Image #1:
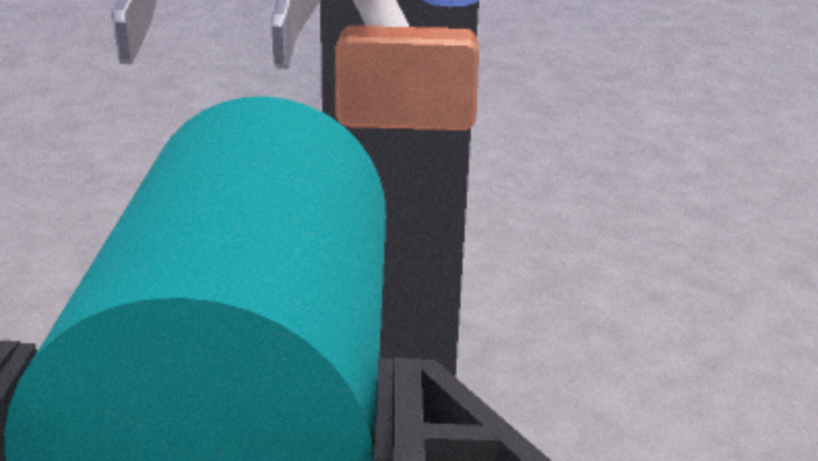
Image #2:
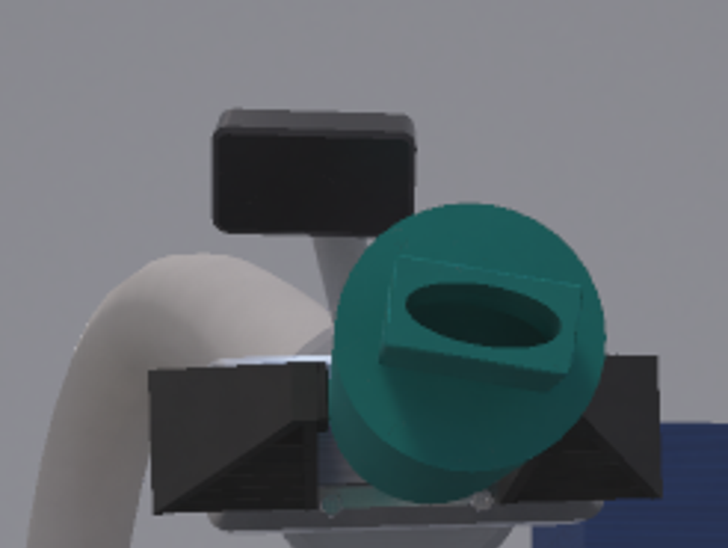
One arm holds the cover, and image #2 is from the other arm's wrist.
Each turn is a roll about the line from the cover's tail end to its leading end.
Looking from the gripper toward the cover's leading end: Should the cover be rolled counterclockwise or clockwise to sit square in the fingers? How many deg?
11° clockwise
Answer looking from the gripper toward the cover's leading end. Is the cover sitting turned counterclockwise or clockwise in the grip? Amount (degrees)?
11° counterclockwise
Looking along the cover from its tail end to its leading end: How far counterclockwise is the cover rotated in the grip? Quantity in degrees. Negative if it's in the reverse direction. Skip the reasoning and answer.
11
